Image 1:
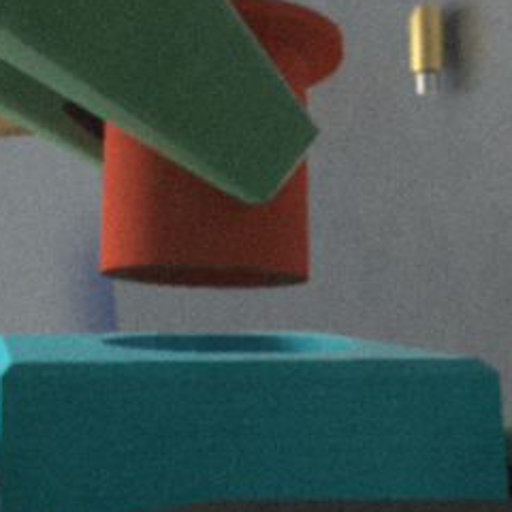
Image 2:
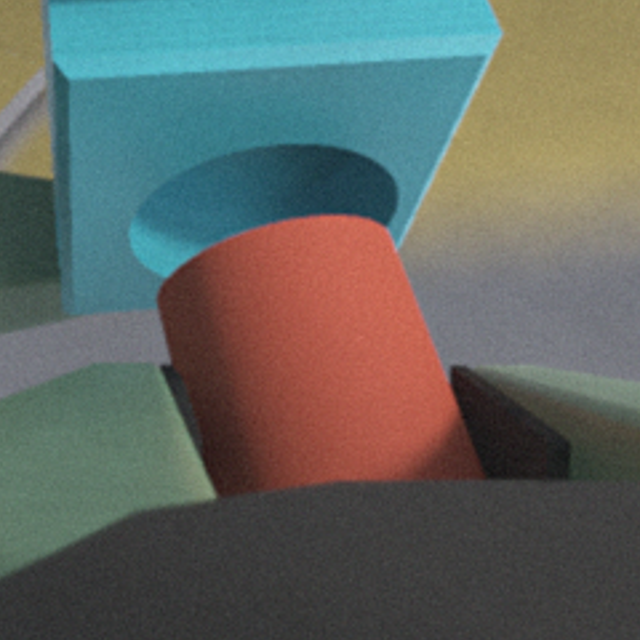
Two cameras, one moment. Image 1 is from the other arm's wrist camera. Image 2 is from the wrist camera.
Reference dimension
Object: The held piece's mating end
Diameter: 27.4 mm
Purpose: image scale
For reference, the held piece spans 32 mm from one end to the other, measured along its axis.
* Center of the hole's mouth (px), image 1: [222, 342]
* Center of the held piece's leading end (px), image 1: [201, 277]
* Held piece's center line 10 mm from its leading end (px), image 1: [202, 205]
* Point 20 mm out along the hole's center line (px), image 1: [217, 194]
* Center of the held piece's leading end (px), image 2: [273, 275]
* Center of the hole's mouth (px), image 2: [263, 223]
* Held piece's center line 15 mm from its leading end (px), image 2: [314, 404]
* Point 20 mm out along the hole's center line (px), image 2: [297, 379]
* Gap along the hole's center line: 9 mm
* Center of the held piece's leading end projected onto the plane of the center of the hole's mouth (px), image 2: [259, 211]
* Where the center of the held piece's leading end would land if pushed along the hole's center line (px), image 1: [203, 342]
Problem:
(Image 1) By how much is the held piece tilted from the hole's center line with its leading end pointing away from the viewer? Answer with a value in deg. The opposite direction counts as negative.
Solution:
-7
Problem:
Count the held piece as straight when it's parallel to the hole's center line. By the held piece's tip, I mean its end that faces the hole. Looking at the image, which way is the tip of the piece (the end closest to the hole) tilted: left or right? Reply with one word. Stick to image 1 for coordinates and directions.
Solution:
left
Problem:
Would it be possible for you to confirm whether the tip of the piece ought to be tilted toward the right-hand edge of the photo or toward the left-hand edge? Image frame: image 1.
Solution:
It ought to be tilted toward the right-hand edge.
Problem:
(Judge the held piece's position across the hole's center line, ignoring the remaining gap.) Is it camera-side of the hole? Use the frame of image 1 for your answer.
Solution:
Yes.
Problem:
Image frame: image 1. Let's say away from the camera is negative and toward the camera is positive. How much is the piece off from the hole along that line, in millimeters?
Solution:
+2 mm
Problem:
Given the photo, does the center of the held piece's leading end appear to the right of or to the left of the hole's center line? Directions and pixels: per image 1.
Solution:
Left
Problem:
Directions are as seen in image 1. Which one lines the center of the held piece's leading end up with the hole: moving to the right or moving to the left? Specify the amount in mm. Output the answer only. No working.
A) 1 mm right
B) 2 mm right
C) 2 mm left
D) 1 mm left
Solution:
B
